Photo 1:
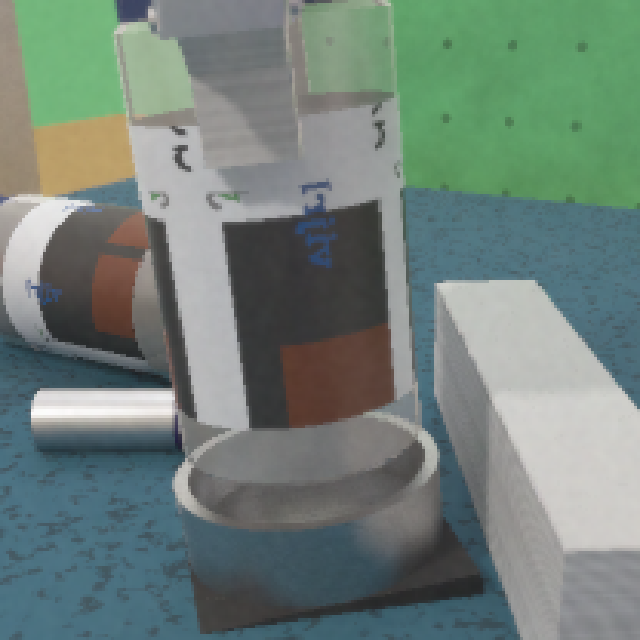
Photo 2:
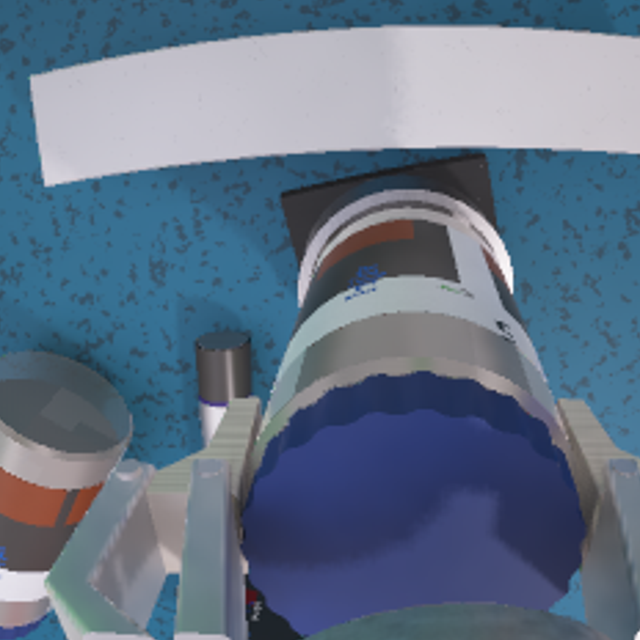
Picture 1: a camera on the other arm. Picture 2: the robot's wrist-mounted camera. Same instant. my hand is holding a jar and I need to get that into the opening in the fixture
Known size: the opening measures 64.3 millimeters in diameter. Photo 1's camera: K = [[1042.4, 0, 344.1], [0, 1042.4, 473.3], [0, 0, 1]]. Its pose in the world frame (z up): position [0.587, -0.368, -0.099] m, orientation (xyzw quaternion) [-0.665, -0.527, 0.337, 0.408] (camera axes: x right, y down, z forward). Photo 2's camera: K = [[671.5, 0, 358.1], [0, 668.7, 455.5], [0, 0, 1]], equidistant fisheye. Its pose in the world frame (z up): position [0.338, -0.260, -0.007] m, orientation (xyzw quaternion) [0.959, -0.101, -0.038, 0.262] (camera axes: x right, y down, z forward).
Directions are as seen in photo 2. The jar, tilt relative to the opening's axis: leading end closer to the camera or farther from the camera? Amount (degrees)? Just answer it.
1° farther

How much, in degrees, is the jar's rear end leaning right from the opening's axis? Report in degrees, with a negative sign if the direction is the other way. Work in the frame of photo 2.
-3

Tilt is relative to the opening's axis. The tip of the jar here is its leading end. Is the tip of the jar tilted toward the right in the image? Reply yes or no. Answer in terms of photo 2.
yes

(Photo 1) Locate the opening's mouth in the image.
(305, 463)

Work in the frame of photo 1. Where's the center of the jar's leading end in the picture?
(303, 439)

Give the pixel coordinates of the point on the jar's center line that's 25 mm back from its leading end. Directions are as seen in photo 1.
(292, 350)

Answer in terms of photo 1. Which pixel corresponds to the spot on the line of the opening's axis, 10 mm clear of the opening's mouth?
(301, 430)

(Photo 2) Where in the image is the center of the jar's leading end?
(408, 301)

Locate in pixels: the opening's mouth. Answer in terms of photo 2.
(406, 294)

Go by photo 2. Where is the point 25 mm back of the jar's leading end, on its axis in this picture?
(409, 333)

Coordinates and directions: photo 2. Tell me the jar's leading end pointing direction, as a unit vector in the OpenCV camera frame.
[0.06, -0.57, 0.82]

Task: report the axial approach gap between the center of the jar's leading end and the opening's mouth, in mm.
7.1

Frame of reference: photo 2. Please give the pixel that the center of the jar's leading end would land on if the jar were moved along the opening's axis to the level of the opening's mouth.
(406, 293)

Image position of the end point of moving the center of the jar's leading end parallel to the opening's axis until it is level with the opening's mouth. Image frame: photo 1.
(306, 463)
